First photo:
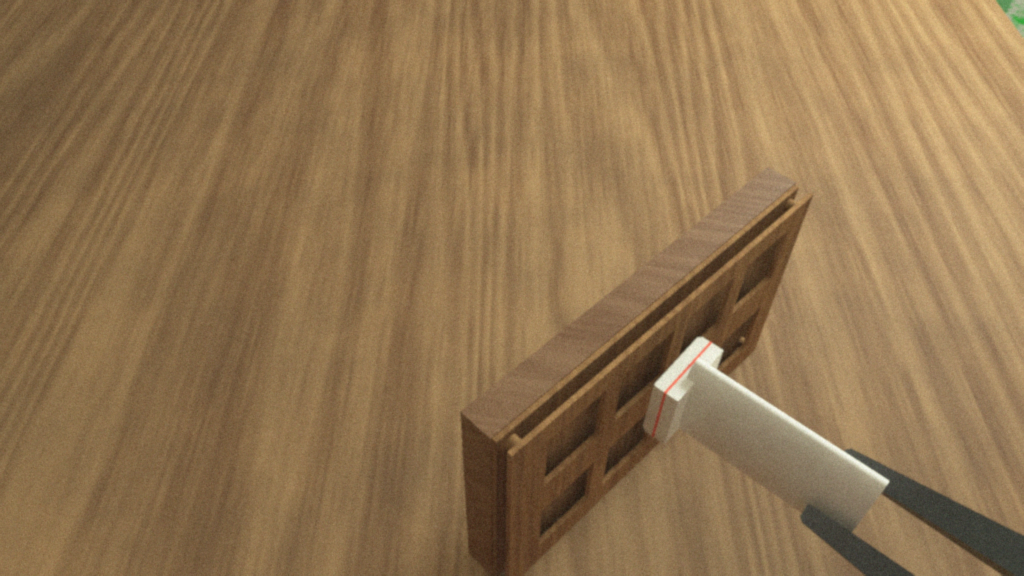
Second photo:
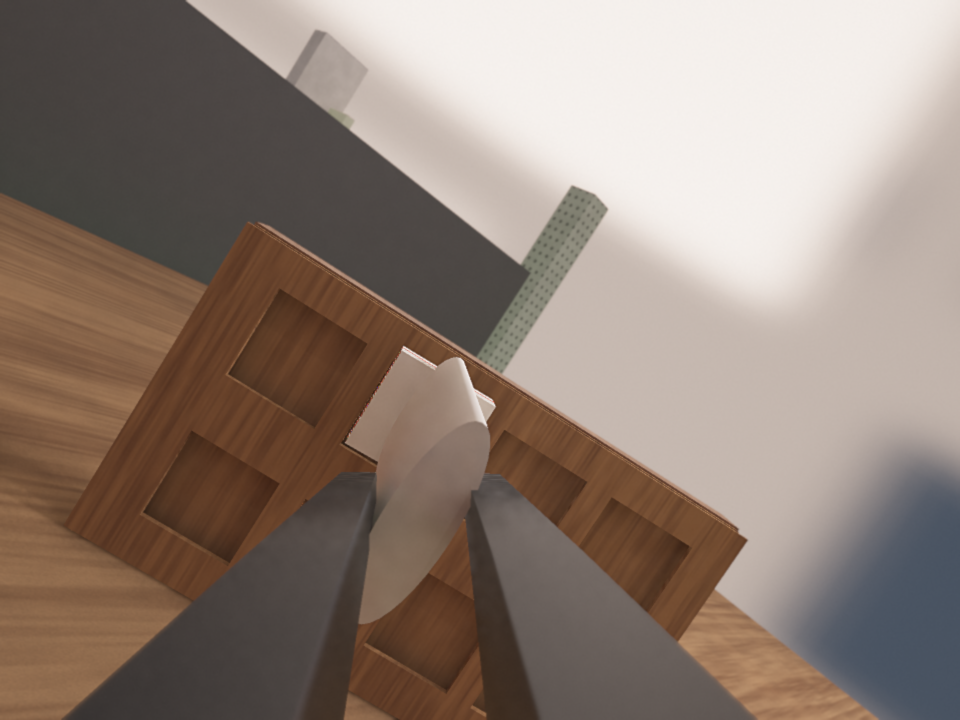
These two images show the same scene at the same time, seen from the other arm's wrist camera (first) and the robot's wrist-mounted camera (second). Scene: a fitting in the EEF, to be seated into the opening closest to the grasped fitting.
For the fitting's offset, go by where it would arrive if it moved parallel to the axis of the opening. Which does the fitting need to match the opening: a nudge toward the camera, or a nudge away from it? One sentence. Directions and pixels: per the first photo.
It needs a nudge away from the camera.
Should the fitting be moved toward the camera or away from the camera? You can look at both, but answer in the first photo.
away from the camera
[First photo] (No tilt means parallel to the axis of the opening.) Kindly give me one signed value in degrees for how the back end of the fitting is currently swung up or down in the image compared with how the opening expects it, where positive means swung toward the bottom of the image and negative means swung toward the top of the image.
-3°
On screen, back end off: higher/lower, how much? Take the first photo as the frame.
Higher, 3°
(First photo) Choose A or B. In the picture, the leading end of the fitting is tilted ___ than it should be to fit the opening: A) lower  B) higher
A
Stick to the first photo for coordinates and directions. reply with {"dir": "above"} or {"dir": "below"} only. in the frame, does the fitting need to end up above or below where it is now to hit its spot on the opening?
{"dir": "below"}
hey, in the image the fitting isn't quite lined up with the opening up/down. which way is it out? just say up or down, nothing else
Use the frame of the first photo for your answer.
up
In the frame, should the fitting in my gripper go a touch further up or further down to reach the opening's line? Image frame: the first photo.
down
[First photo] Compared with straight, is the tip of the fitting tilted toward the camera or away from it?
The tip is tilted 3° toward the camera.
